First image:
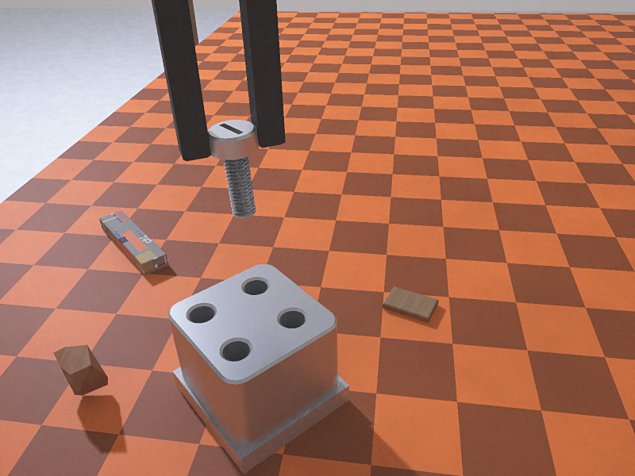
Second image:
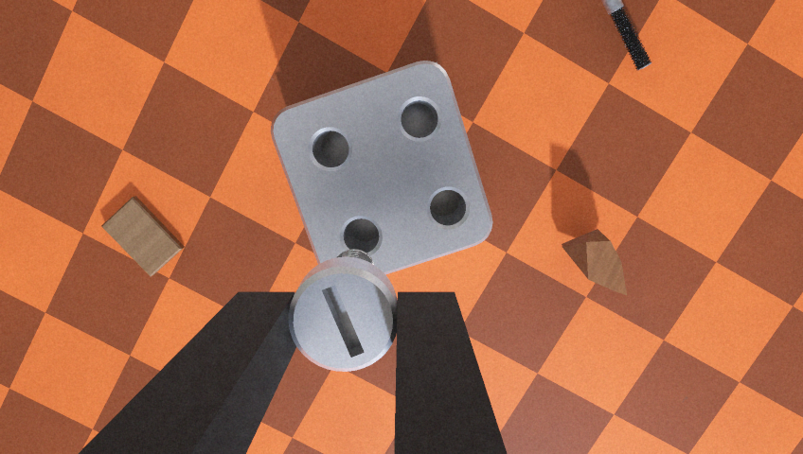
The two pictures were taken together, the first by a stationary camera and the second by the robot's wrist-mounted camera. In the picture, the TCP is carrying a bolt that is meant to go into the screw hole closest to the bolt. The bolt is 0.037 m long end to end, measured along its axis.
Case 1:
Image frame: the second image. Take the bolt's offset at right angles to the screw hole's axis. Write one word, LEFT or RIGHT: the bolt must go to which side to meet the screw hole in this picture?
LEFT

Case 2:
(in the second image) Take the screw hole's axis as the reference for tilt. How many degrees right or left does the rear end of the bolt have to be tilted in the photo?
2° left.
